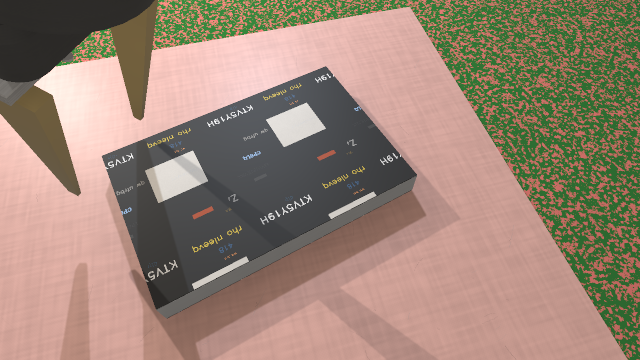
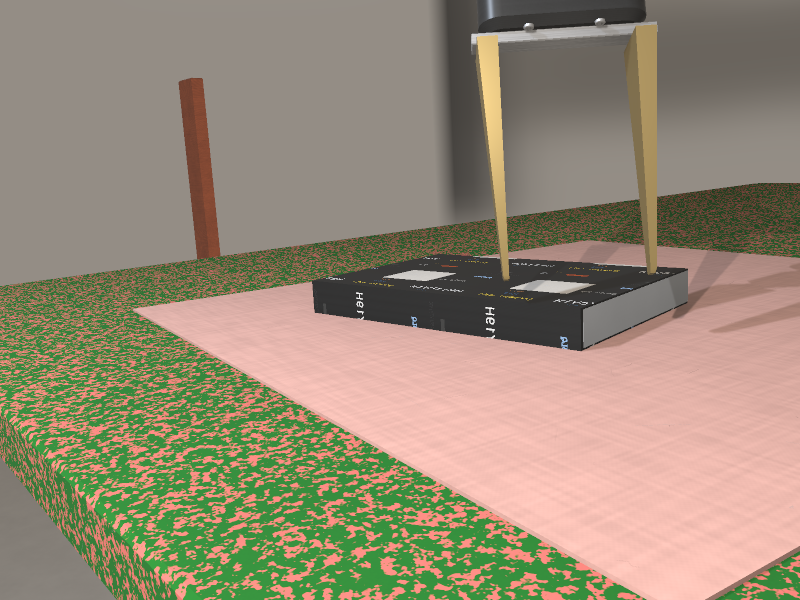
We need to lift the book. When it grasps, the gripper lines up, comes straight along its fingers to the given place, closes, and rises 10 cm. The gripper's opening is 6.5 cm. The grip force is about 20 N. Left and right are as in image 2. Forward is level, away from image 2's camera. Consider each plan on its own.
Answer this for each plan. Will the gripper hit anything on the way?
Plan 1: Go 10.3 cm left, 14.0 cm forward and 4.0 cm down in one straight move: Yes
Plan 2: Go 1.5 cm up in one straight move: No
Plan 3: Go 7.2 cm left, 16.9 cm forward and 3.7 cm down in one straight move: Yes
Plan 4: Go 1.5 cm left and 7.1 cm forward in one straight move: No
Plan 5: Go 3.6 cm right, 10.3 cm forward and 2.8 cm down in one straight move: Yes
